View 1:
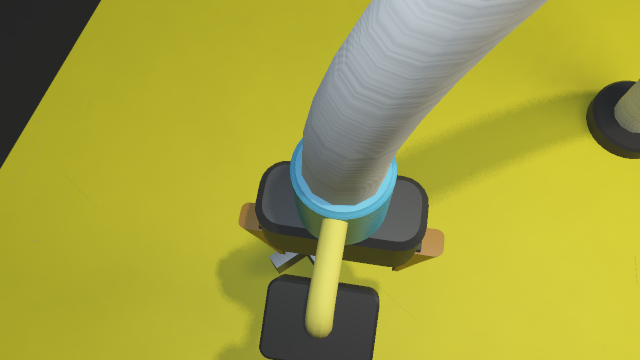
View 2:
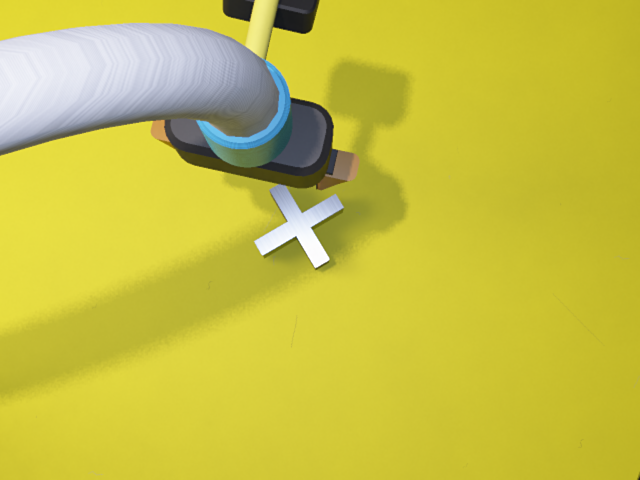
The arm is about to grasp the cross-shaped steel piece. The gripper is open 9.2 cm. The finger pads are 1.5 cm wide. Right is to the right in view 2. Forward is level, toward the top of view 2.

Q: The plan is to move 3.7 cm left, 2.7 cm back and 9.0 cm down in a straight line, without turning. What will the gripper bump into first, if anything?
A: The cross-shaped steel piece
